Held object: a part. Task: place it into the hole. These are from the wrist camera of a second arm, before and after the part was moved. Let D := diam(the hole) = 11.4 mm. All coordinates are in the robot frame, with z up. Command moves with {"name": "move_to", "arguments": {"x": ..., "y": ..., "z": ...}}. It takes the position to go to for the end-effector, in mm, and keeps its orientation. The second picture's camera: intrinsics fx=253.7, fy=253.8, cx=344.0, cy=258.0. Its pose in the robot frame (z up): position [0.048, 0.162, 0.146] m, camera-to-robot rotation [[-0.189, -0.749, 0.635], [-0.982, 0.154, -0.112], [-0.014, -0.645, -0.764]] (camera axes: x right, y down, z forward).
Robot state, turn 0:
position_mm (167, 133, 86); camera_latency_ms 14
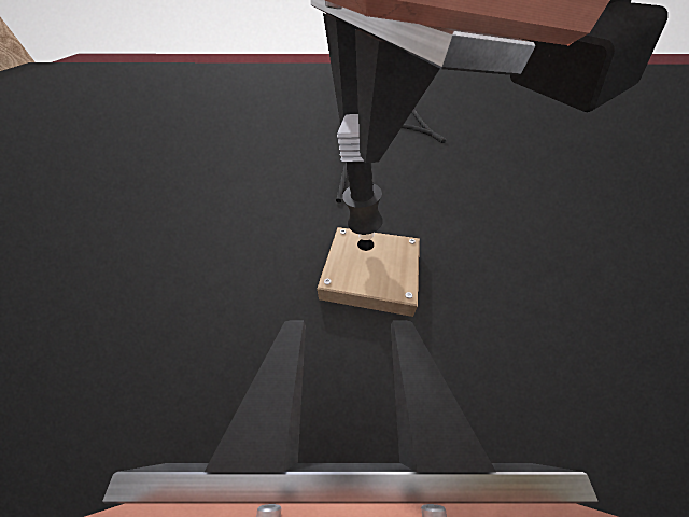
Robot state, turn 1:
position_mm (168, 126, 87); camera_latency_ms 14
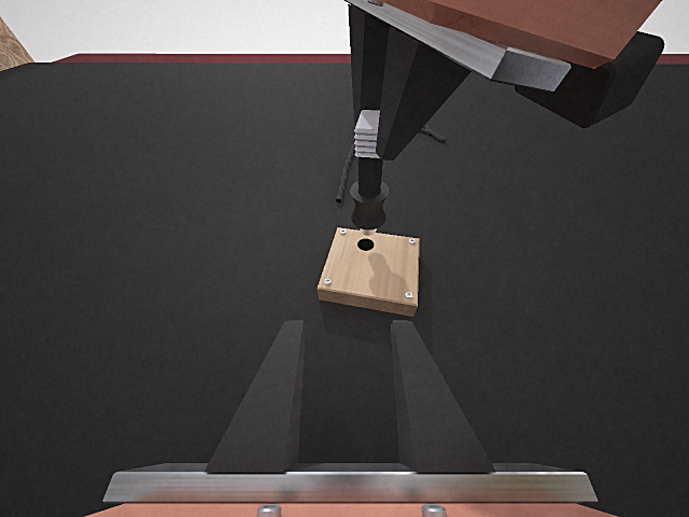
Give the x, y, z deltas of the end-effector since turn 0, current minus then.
(1, -7, 1)
